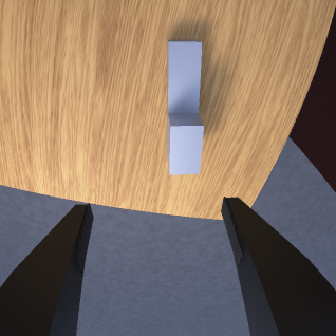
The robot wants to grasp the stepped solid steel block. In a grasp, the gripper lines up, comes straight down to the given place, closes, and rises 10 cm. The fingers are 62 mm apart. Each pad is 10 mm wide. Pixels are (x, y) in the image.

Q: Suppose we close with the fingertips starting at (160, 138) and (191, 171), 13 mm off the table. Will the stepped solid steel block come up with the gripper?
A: No
